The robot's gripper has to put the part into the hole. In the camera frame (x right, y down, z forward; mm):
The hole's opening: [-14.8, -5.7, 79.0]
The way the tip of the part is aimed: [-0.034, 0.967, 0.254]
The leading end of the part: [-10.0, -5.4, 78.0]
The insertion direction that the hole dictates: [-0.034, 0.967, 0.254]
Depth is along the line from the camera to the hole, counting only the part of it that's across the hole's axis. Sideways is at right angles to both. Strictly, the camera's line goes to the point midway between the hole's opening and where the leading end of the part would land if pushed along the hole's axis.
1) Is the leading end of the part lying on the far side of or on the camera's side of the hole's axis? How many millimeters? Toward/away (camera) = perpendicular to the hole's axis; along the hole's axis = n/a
1.7 mm to the camera's side
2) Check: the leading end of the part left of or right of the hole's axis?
Right
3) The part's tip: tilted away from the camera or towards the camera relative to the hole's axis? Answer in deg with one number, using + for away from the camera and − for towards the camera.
0
